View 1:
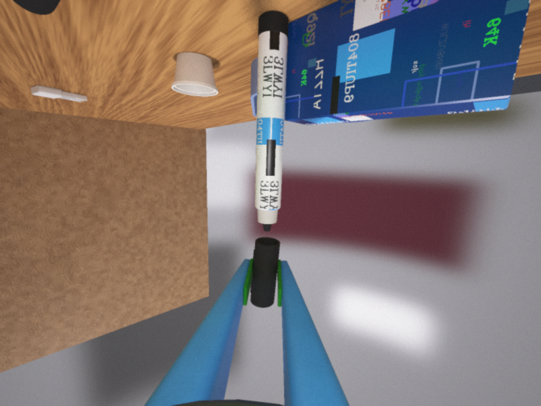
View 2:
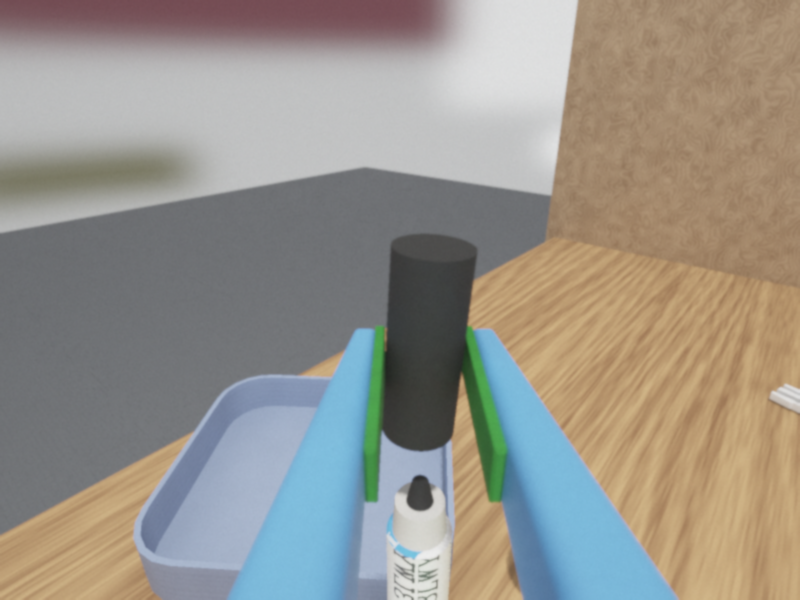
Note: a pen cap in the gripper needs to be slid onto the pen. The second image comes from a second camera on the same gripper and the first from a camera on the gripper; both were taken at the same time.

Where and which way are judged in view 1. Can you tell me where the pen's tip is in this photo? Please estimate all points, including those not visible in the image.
(267, 230)
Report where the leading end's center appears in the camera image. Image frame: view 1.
(267, 241)
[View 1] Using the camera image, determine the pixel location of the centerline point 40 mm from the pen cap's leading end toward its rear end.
(262, 298)
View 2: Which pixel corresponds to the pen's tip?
(420, 481)
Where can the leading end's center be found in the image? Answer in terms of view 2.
(417, 426)
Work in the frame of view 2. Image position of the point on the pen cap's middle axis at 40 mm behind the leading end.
(433, 254)
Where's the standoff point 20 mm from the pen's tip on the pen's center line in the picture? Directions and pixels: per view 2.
(422, 405)
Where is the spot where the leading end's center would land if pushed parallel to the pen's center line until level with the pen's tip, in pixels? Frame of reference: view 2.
(416, 458)
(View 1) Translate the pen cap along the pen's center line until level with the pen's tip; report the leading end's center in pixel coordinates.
(268, 227)
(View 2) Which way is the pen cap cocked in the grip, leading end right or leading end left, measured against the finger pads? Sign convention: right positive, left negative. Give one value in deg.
-3
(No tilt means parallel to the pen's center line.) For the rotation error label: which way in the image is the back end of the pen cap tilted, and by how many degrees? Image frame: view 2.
Right, 3°
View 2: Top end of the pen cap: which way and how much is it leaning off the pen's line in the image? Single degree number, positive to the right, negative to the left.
3°
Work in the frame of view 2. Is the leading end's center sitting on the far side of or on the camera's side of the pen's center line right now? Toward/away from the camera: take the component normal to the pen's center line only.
Far side
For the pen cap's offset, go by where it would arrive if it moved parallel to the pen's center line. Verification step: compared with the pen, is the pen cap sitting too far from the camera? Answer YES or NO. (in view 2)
YES
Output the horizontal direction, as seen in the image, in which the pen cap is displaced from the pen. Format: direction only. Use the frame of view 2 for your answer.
left
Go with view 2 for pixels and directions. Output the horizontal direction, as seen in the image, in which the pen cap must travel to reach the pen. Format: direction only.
right
